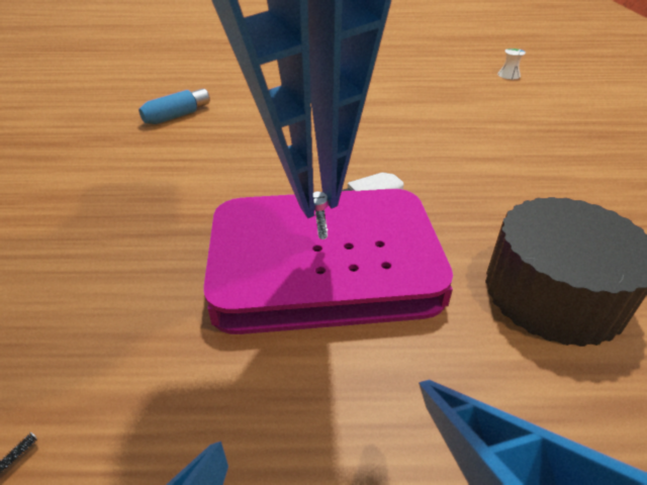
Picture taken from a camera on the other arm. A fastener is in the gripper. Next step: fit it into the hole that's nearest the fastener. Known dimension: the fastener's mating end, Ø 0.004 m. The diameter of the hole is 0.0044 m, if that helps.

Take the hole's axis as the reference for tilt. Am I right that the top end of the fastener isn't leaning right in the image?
Yes
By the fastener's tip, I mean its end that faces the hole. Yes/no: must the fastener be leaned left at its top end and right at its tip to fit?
no
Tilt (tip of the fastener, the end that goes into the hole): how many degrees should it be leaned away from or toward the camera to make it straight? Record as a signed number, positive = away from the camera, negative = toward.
-6°
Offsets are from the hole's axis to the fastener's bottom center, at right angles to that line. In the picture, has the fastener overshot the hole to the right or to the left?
It has overshot to the right.
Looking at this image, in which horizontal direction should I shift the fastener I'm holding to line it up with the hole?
To the left.
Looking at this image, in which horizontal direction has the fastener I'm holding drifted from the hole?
To the right.
